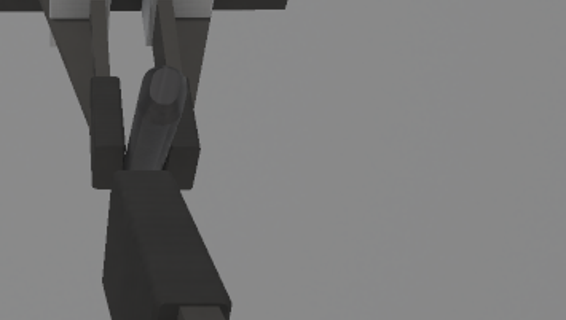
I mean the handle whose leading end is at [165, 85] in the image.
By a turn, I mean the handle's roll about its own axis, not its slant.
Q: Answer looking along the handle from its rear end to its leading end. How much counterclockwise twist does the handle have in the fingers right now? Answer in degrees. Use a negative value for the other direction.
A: 16
